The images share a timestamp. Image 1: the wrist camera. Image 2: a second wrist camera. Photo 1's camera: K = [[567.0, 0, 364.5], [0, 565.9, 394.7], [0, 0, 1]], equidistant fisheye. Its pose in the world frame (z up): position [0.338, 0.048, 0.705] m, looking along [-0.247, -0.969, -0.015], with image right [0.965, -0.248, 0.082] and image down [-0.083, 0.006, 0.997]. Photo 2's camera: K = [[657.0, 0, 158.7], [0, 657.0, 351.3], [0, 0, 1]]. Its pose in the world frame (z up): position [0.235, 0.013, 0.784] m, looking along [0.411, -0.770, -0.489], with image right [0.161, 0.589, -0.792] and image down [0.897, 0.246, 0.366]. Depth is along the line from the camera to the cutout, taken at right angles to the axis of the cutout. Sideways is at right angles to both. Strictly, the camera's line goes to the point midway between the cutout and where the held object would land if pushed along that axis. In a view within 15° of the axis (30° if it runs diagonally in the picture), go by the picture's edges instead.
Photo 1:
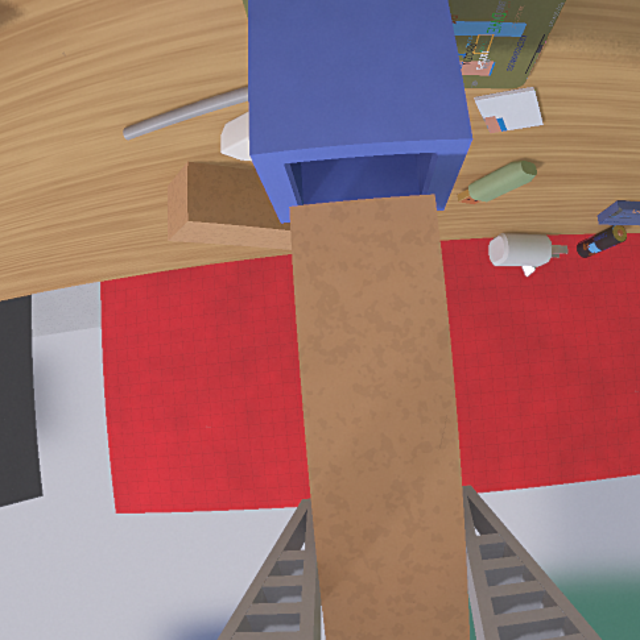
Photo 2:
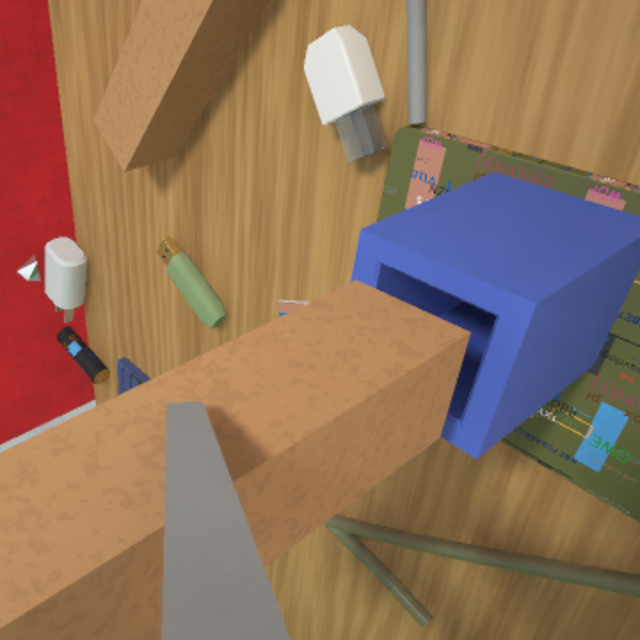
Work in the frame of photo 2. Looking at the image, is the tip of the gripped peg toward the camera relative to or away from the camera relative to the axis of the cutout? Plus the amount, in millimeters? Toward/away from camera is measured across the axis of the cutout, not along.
1 mm toward
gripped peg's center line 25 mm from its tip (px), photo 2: (327, 400)
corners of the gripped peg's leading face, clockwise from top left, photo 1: (289, 206), (434, 194), (423, 235), (307, 245)
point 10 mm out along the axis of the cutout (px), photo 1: (365, 225)
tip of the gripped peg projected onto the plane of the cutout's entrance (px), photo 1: (360, 183)
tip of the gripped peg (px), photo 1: (363, 222)
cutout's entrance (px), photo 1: (362, 185)
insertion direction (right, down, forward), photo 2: [0.79, -0.37, 0.49]
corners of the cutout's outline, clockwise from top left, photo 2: (378, 265), (494, 317), (458, 422), (357, 363)

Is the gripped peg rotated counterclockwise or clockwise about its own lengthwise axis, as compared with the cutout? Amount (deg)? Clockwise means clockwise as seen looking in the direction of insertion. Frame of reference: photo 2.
1° counterclockwise
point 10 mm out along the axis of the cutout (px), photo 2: (392, 358)
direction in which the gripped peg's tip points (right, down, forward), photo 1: [-0.08, -1.00, 0.01]
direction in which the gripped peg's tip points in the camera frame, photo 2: [0.79, -0.37, 0.49]
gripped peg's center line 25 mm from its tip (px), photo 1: (373, 329)
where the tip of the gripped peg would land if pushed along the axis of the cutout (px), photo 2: (421, 343)
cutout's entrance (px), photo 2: (418, 343)
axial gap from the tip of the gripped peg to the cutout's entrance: 10 mm
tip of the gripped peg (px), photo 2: (397, 358)
